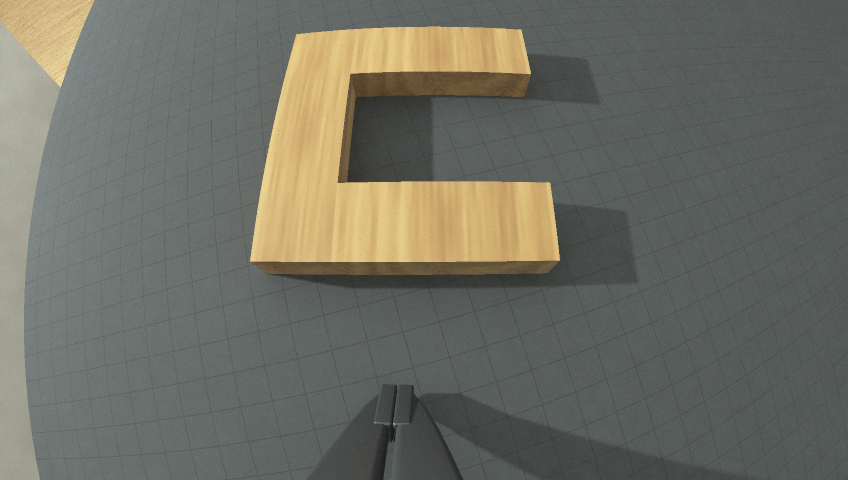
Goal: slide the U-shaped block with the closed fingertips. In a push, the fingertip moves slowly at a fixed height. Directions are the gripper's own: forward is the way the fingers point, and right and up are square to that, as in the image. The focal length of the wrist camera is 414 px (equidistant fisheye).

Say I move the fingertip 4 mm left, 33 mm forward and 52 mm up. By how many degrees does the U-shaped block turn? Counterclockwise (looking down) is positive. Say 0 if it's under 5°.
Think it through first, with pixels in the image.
The push goes from (397, 393) to (390, 223).
In the image, it goes mostly up.
The center of mass is at (386, 133). Projected to the push's height, it's at (387, 137).
The push's line passes through the center of mass.
Pushing up, through the center of mass, slides it with almost no turn.
Answer: 0
